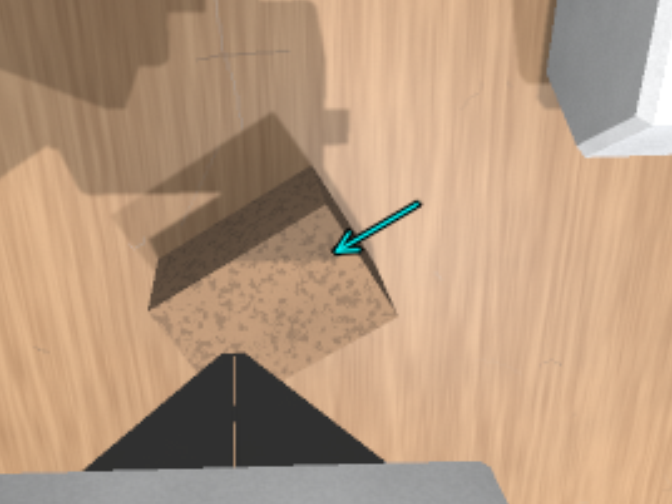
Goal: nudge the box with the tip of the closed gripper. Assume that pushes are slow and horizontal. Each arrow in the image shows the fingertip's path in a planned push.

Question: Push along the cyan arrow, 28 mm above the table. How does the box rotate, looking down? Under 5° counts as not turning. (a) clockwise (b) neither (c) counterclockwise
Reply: b
